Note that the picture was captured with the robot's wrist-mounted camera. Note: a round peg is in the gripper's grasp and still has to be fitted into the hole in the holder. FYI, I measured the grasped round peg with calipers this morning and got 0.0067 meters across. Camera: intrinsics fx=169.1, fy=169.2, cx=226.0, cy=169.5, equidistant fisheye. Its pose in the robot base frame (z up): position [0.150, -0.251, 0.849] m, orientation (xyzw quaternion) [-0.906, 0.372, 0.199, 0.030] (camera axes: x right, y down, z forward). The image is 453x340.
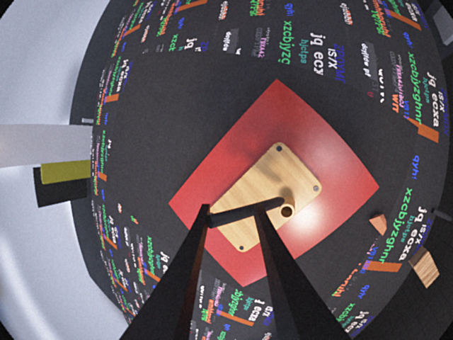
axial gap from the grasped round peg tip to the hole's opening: 2.2 mm
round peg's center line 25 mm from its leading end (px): (255, 209)
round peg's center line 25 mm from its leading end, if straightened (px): (278, 213)
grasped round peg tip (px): (282, 200)
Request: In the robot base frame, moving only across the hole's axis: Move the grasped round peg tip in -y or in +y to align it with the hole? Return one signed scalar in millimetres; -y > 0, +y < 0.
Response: +8.4
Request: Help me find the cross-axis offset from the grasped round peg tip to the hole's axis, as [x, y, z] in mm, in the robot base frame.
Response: [-3.7, -8.4, 0.0]
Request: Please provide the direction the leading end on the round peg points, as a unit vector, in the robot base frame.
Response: [0.39, -0.38, -0.84]
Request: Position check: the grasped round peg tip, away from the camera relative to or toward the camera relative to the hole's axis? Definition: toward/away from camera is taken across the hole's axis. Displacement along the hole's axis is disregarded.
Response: toward
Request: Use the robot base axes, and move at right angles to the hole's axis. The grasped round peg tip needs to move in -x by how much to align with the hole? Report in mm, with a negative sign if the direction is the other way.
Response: +3.7
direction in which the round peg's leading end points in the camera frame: [0.82, -0.07, 0.57]
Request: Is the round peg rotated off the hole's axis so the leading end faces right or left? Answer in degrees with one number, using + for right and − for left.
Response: +32
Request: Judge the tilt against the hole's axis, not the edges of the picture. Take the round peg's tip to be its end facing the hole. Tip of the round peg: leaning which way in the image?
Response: Right
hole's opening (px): (286, 211)
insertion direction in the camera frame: [0.38, -0.09, 0.92]
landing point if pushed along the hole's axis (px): (282, 199)
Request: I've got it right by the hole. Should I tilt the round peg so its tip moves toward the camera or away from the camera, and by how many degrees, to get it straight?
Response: Tip away from the camera, 5°
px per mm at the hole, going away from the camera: 1.4
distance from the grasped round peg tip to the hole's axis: 9.2 mm
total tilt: 33°
